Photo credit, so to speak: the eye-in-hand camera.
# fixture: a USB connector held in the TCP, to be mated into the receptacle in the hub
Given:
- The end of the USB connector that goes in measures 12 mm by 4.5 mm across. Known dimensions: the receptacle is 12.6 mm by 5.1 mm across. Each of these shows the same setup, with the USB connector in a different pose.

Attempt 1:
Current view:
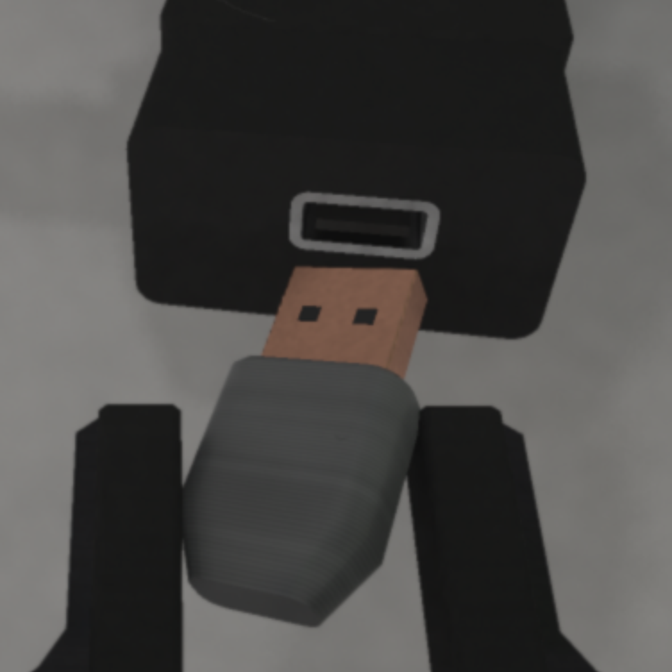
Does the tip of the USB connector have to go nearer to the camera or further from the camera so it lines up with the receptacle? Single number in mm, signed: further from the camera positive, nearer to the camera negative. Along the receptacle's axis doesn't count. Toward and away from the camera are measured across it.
2.3
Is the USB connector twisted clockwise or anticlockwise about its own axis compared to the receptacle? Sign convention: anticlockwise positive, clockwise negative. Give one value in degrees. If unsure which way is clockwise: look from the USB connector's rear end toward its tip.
19
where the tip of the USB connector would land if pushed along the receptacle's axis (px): (364, 207)
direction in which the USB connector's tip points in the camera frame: [0.36, -0.79, 0.50]

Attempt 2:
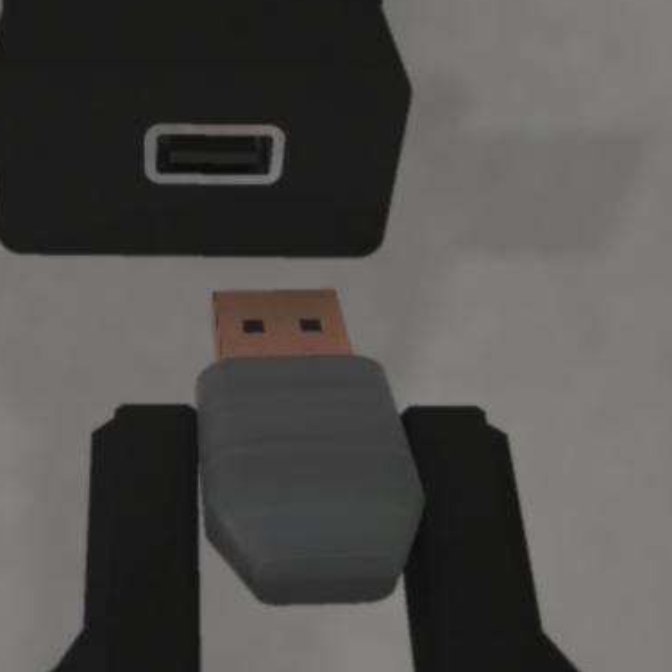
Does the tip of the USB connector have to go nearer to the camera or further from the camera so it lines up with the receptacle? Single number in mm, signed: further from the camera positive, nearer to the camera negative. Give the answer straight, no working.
-6.2
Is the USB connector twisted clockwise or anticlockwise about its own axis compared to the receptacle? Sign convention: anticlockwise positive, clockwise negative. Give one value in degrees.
0
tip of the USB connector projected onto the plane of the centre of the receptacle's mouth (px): (259, 197)
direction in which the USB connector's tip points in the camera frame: [-0.03, -0.63, 0.78]

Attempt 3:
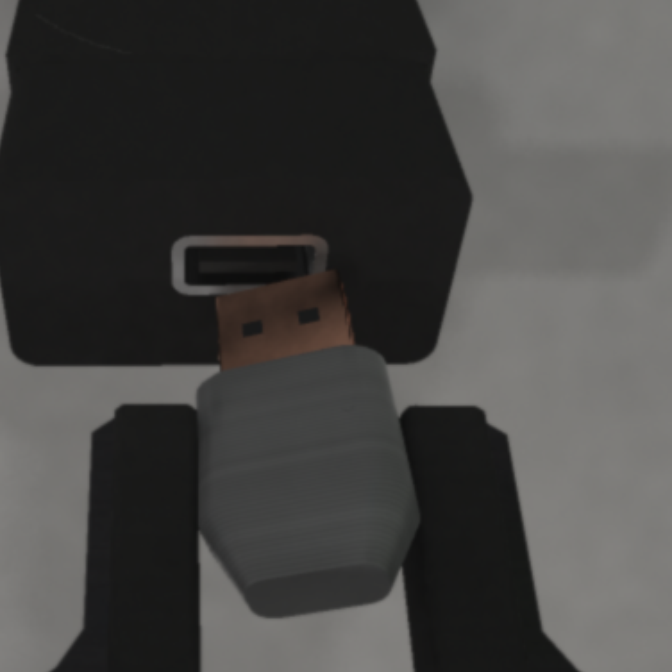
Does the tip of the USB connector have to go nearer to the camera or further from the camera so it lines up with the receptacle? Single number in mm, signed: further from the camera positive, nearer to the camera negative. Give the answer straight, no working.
-2.7
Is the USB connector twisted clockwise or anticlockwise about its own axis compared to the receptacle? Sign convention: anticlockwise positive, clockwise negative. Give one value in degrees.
17
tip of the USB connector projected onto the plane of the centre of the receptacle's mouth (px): (279, 282)
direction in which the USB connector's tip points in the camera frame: [0.01, -0.69, 0.73]

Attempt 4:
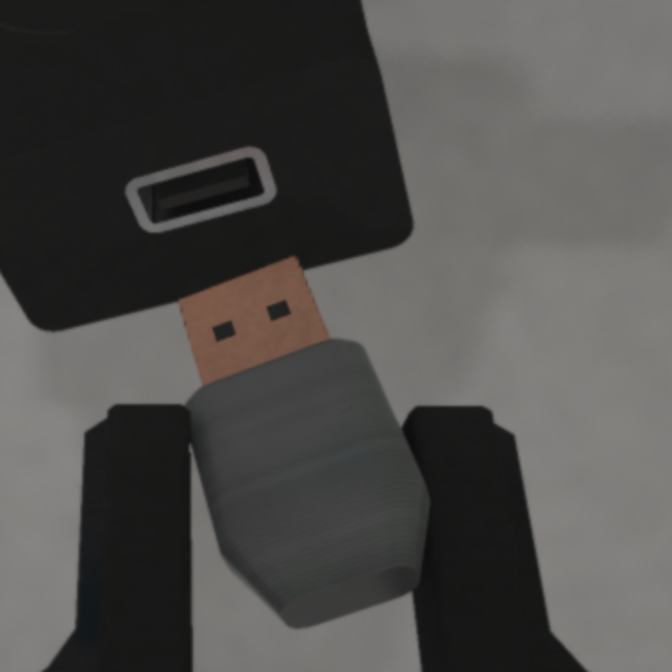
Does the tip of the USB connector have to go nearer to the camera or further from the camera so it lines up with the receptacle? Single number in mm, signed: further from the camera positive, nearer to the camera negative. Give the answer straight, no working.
-2.8
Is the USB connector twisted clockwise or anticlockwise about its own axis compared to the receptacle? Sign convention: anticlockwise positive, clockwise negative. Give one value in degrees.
0
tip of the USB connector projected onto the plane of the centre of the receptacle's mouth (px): (235, 210)
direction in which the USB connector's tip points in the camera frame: [-0.20, -0.73, 0.65]

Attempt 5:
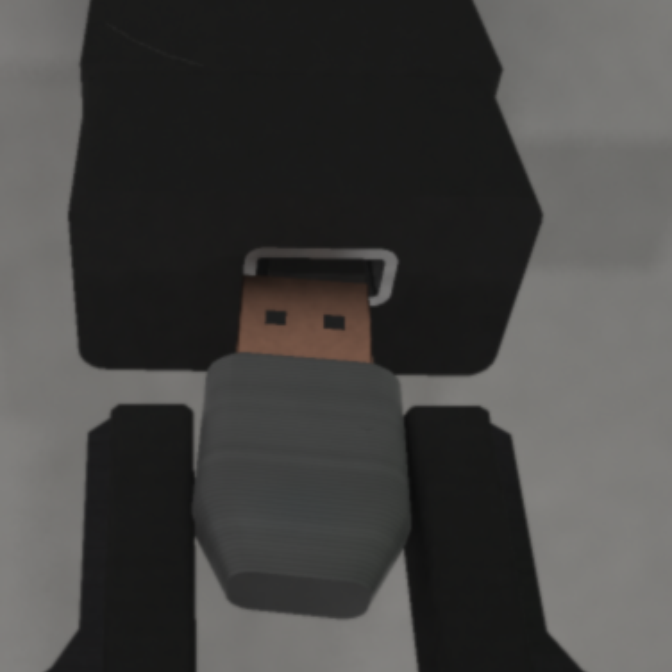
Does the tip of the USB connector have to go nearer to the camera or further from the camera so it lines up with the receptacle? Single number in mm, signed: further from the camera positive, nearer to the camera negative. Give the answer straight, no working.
1.1
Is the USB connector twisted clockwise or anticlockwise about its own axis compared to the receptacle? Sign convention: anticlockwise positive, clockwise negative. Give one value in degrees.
0
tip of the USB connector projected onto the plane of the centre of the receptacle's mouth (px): (300, 271)
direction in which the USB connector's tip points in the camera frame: [0.12, -0.71, 0.70]

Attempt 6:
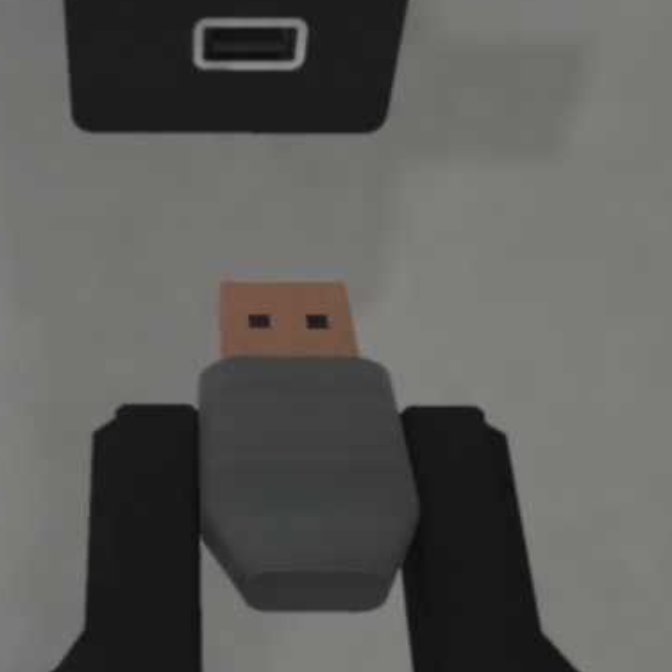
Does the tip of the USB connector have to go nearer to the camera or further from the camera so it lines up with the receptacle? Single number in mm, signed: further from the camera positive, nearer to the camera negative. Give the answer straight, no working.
0.0
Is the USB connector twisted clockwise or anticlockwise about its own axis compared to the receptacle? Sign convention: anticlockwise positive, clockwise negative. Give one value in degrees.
0
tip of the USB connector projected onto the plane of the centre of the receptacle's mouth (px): (249, 44)
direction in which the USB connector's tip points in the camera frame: [0.01, -0.69, 0.73]

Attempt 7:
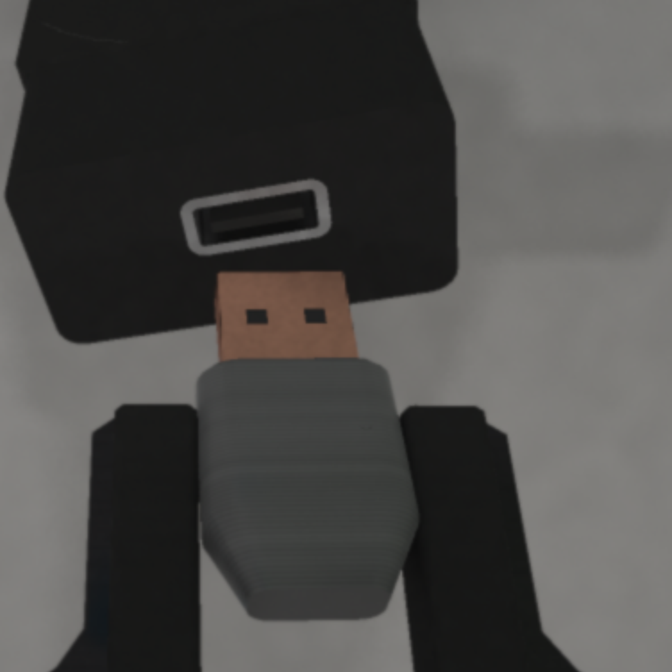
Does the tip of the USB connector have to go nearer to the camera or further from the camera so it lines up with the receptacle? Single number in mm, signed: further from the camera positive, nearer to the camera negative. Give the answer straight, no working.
-0.9
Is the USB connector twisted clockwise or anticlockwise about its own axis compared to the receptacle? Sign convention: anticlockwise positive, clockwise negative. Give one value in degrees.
-12
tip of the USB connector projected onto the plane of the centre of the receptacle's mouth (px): (270, 223)
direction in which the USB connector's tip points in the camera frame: [-0.01, -0.76, 0.65]

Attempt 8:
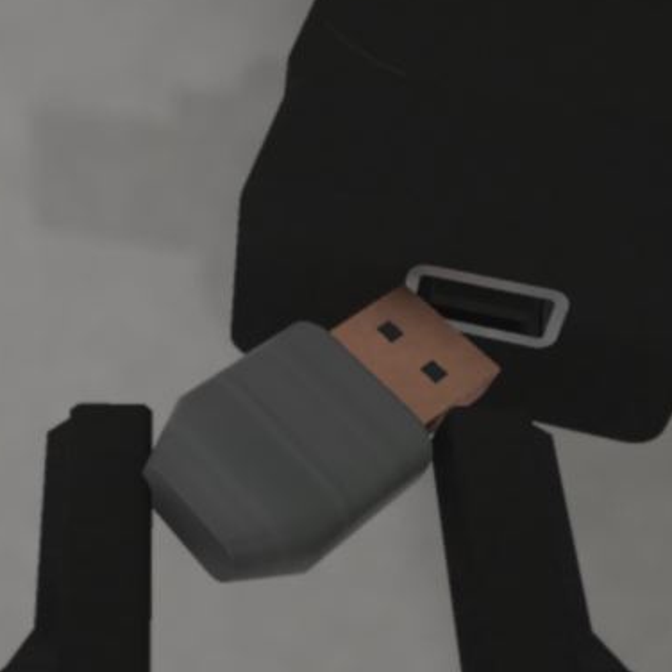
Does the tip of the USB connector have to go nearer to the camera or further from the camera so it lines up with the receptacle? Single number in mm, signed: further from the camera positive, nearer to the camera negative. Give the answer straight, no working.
0.5
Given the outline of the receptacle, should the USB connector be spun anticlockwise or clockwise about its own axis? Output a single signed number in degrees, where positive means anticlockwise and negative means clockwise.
12
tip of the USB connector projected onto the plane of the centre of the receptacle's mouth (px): (449, 298)
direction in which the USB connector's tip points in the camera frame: [0.76, -0.44, 0.48]
